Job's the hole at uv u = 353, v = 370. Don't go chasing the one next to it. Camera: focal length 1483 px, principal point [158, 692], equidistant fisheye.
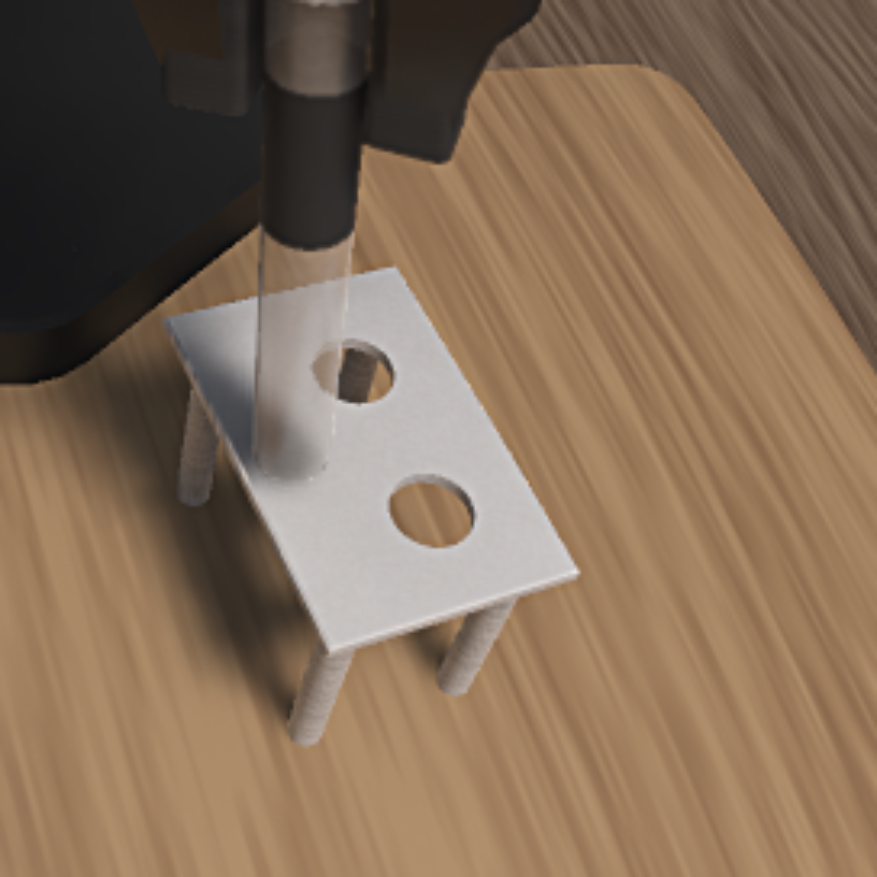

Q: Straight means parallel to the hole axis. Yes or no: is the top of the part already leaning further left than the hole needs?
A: yes

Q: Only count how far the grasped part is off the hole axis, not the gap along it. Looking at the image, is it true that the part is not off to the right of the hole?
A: Yes

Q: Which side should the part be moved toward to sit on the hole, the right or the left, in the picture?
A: right

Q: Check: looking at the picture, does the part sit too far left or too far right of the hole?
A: Too far left

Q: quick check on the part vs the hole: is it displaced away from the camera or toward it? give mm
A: toward the camera, 17.6 mm

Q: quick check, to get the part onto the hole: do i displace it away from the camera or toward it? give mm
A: away from the camera, 17.6 mm

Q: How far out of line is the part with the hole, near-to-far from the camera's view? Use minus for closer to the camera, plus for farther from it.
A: -17.6 mm
